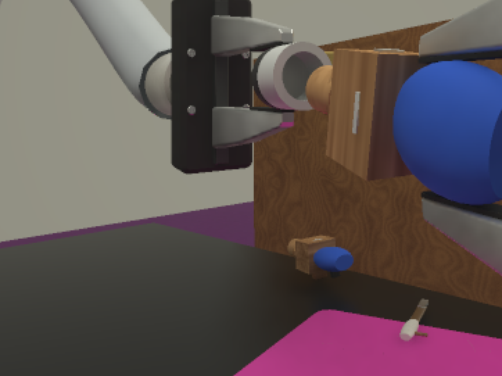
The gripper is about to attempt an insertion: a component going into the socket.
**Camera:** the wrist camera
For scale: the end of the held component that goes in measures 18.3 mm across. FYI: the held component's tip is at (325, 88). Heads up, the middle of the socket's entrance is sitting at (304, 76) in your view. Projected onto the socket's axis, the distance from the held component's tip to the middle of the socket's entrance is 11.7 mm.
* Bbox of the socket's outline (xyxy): [282, 51, 325, 100]
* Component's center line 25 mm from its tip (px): (362, 100)
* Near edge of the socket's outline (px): (282, 76)
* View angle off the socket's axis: 29°
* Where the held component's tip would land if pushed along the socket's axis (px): (310, 88)
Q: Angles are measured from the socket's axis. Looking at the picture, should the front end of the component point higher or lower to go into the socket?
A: lower
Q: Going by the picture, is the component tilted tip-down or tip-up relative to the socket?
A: tip-up
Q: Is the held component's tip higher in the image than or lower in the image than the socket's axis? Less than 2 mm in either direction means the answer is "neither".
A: Lower
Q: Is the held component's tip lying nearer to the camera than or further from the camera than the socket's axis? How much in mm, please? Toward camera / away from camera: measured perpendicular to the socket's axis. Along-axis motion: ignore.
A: 3 mm further
